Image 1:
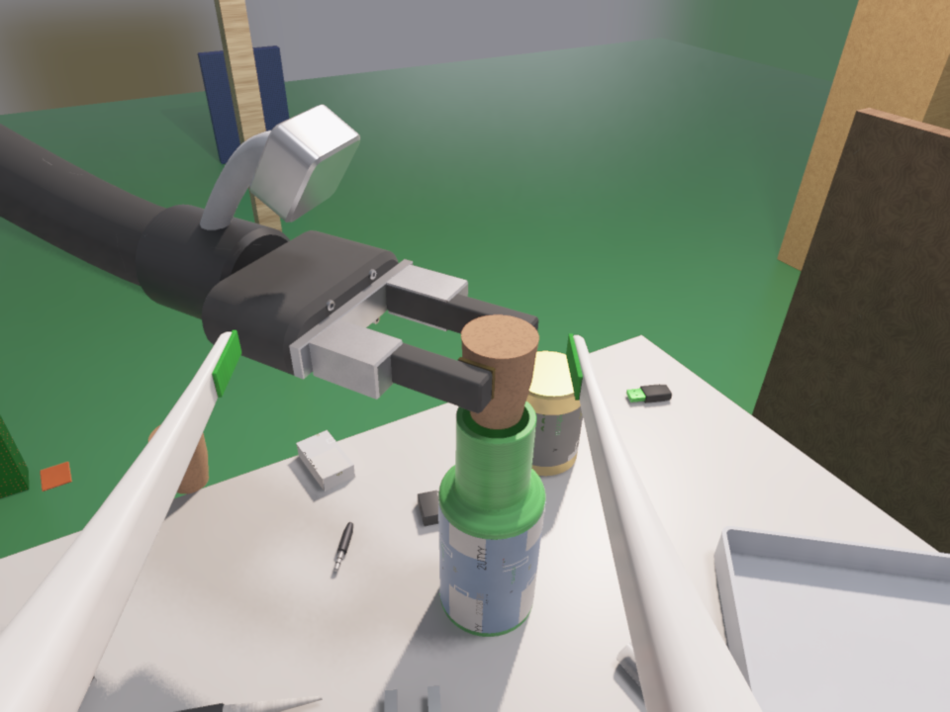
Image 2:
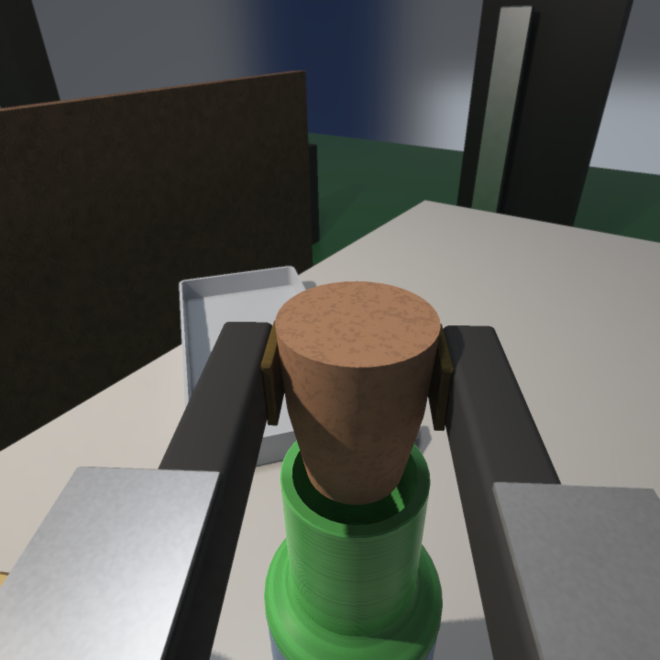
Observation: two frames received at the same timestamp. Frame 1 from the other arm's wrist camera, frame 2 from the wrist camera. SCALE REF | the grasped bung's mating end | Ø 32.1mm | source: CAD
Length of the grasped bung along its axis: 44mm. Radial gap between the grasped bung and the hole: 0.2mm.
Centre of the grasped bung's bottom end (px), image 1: (496, 411)
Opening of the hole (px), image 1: (495, 415)
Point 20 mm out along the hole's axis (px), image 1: (497, 382)
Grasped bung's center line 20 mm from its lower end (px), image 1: (497, 378)
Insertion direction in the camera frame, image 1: [-0.01, 0.81, 0.58]
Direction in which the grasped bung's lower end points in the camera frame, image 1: [-0.01, 0.81, 0.58]
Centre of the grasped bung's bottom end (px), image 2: (354, 464)
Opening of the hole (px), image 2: (354, 470)
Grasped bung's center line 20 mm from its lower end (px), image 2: (355, 405)
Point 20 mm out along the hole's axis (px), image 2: (355, 412)
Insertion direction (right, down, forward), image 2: [0.02, 0.84, 0.54]
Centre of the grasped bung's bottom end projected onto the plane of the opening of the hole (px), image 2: (354, 470)
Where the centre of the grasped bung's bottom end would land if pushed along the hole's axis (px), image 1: (495, 415)
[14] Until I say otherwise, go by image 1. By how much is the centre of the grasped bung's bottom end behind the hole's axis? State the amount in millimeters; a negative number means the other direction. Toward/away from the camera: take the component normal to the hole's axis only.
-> 0
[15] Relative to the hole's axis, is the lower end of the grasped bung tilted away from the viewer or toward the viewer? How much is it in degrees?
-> 0 degrees
